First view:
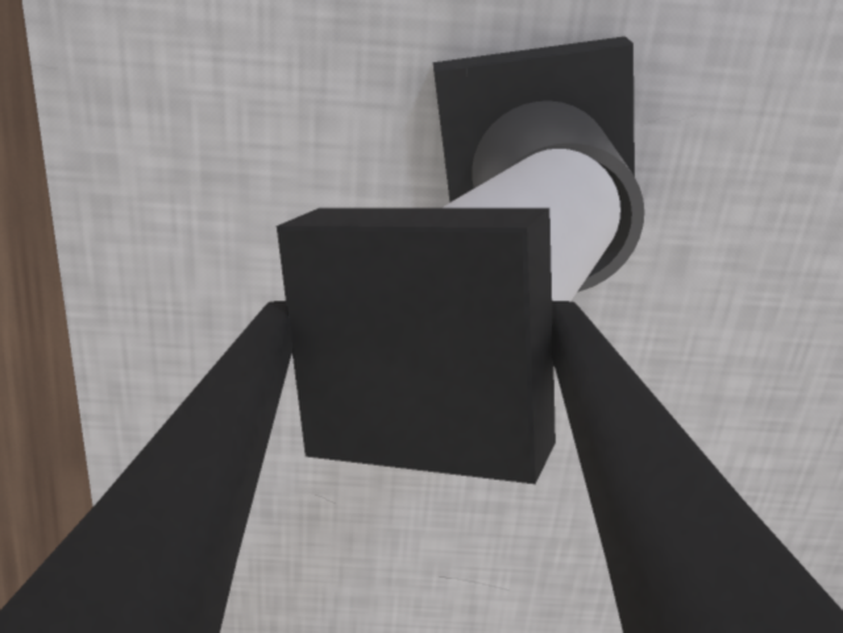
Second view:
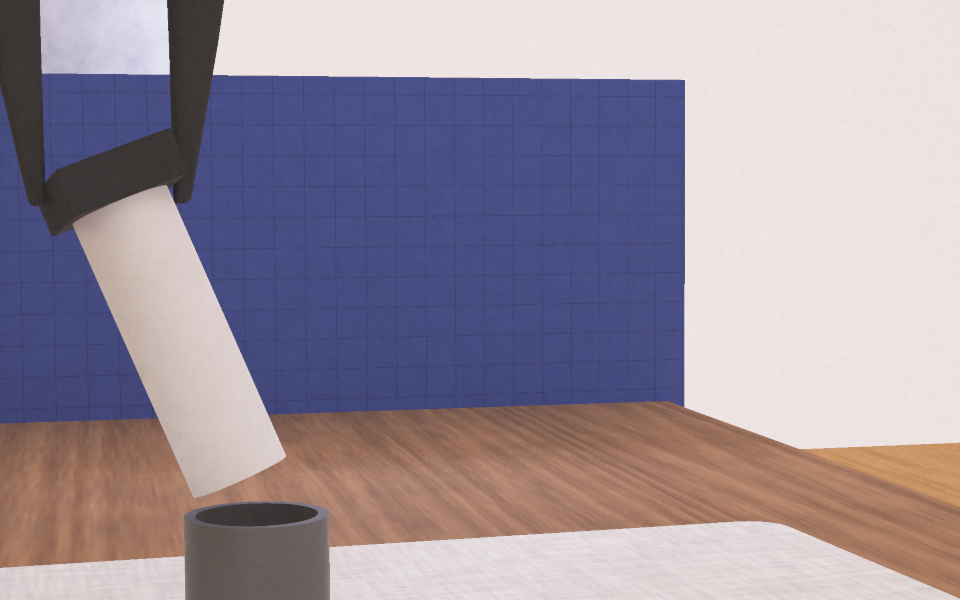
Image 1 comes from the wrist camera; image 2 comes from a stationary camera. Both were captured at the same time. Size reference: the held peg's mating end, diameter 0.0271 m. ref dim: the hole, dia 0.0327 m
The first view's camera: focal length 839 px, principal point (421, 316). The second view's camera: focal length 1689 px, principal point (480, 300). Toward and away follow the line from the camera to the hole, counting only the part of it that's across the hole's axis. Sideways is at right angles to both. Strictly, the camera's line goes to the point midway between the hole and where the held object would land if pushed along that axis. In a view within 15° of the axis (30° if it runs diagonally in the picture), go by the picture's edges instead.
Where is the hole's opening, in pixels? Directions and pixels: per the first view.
(562, 222)
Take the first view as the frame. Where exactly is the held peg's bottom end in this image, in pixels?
(558, 210)
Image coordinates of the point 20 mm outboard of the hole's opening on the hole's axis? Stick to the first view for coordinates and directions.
(577, 257)
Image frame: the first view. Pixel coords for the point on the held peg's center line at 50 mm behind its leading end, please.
(496, 267)
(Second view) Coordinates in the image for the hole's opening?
(256, 514)
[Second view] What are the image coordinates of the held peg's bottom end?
(240, 476)
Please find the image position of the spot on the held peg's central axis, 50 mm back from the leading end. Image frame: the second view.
(165, 307)
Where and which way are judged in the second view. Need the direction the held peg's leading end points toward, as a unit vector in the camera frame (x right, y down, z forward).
[0.40, 0.92, 0.04]
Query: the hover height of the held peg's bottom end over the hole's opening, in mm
9.3 mm
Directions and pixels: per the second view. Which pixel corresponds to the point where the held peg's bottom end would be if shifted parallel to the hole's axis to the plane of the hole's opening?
(240, 510)
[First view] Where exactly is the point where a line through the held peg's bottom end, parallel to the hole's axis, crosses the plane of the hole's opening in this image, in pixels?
(552, 195)
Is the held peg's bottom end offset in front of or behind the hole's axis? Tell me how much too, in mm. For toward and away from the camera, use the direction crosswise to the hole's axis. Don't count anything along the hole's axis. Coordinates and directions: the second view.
Behind, 6.0 mm
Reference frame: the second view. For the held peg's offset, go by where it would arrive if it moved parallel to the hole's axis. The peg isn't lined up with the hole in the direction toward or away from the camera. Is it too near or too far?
Too far
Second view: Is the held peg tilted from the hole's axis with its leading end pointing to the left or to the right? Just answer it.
Right
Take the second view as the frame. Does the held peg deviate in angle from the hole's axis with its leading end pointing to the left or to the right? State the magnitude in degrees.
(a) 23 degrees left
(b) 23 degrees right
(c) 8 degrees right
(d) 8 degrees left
b
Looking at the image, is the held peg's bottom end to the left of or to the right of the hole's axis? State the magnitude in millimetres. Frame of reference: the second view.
Left, 4.4 mm
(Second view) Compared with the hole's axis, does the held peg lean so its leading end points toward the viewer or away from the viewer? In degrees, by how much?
Toward, 4 degrees
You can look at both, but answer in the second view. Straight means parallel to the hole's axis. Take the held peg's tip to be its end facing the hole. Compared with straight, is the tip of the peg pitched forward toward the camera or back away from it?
The tip is pitched forward toward the camera.
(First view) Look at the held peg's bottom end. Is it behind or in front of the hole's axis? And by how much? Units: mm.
In front, 7.4 mm
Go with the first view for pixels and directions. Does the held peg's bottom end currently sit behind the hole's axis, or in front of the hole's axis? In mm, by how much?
In front, 7.4 mm
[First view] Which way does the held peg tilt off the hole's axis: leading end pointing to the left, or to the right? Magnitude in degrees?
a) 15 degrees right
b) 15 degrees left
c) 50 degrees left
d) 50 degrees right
a
